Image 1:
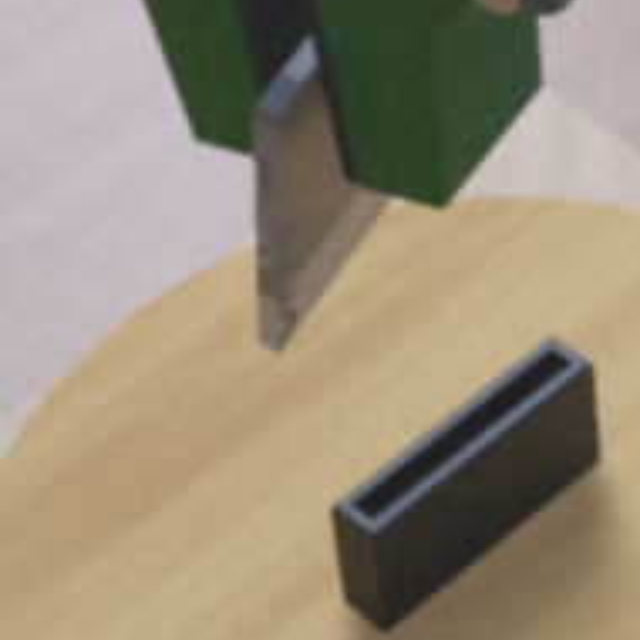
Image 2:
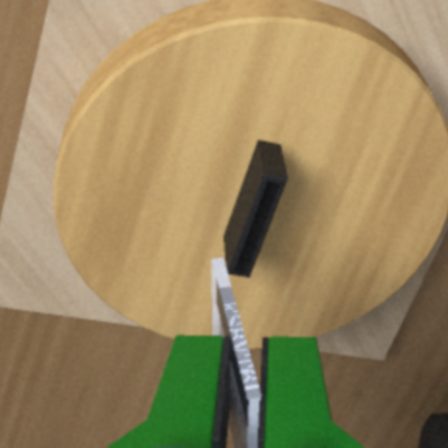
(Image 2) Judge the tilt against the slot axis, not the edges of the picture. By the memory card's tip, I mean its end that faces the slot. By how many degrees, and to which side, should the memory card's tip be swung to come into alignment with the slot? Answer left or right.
7.4 degrees, right
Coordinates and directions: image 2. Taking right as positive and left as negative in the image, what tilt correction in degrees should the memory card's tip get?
7.4°
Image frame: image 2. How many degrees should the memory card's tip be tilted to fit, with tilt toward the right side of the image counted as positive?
7.4°
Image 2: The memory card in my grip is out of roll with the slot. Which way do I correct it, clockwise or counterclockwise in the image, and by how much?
Clockwise, by 16.3°.
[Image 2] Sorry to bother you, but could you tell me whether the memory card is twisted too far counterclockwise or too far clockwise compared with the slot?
Counterclockwise
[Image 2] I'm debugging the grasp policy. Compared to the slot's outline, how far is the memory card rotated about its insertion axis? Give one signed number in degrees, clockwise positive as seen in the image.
-16.3°
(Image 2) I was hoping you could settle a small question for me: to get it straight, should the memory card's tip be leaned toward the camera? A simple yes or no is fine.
No
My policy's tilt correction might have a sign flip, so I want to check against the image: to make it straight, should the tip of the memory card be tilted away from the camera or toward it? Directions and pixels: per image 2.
The tip should be tilted away from the camera.
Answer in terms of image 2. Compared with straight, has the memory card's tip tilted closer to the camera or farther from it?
Closer to the camera.
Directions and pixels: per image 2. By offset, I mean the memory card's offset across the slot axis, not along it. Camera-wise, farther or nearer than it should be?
Farther
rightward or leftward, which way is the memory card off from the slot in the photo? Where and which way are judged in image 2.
leftward
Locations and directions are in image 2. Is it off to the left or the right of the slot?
left
